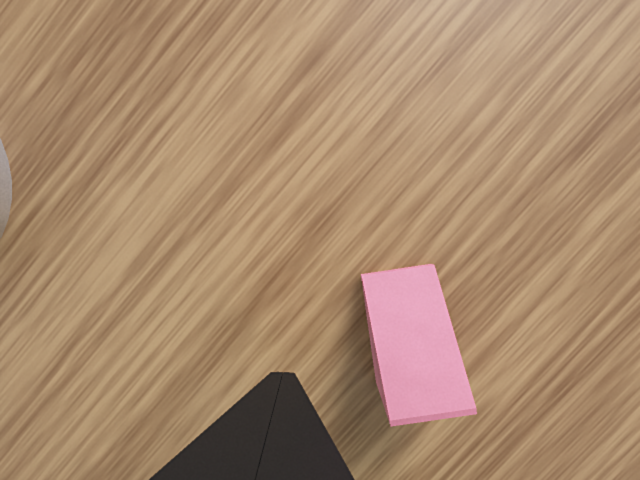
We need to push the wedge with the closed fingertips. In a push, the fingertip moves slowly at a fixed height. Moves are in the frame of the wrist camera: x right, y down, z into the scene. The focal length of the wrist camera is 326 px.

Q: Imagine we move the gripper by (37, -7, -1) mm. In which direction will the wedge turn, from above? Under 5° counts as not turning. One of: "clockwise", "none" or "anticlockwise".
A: none
